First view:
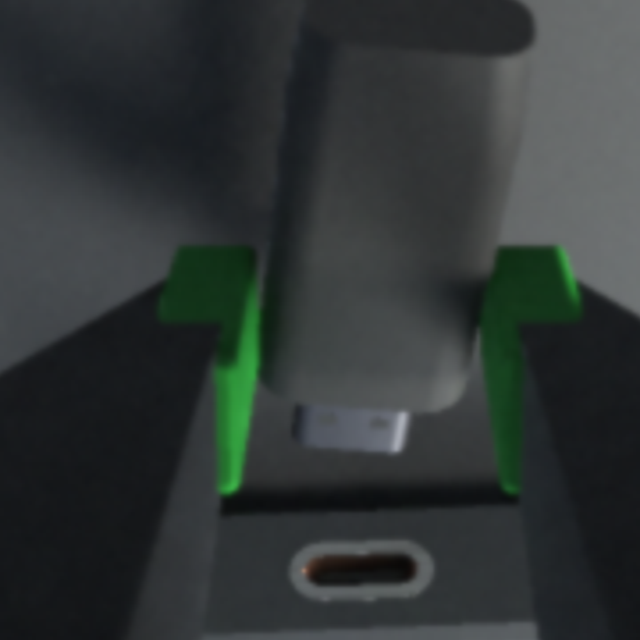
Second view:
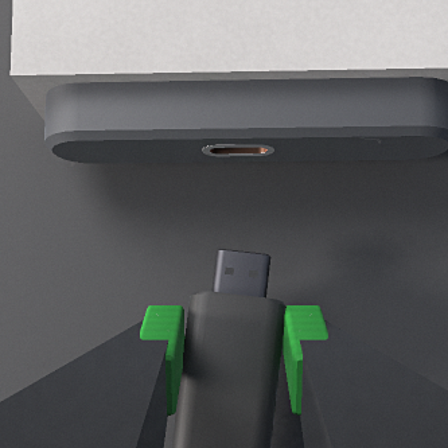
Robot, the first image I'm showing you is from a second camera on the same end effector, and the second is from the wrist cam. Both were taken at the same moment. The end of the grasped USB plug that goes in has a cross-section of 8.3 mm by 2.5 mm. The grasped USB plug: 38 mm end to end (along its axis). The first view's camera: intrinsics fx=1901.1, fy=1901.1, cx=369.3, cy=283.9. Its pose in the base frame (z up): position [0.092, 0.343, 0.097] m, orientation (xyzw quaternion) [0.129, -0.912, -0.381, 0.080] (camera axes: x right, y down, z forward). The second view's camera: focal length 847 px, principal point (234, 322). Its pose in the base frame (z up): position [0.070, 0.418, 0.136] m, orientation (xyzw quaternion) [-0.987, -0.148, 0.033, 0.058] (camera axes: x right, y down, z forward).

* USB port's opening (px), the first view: (361, 569)
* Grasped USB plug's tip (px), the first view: (348, 438)
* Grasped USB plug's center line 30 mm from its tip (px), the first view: (402, 120)
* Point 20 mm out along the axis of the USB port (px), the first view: (361, 401)
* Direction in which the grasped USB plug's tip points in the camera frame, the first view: [-0.12, 0.70, 0.71]
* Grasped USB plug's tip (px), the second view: (243, 252)
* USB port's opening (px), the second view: (238, 150)
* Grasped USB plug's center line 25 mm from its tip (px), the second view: (224, 417)
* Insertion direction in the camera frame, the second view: [0.00, -0.99, 0.12]
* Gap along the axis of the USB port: 16.1 mm
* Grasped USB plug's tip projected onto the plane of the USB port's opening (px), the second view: (244, 150)
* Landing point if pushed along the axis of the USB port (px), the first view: (349, 570)
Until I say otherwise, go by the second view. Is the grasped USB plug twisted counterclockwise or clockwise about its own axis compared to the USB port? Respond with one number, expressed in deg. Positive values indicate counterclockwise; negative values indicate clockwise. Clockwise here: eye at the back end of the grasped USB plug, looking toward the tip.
-3
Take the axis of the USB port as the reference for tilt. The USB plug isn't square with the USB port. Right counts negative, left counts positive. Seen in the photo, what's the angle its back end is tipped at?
7°
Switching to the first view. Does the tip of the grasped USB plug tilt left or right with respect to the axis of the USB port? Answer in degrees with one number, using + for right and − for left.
-7
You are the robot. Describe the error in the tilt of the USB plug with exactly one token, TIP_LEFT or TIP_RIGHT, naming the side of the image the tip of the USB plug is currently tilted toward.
TIP_LEFT
